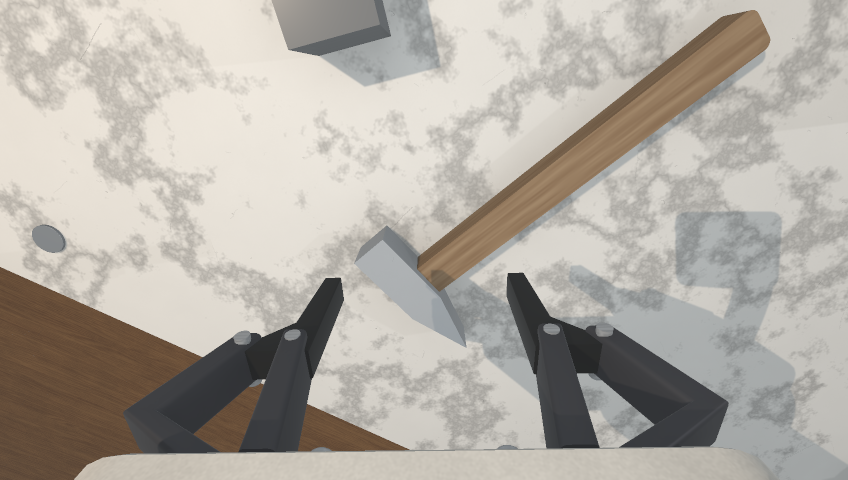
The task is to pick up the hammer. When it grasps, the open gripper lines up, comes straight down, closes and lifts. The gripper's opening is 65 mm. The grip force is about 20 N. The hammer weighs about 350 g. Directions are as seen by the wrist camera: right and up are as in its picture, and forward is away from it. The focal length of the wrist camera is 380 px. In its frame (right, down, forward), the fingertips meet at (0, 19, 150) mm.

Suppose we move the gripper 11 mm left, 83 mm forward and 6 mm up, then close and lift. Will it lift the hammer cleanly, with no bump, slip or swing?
No
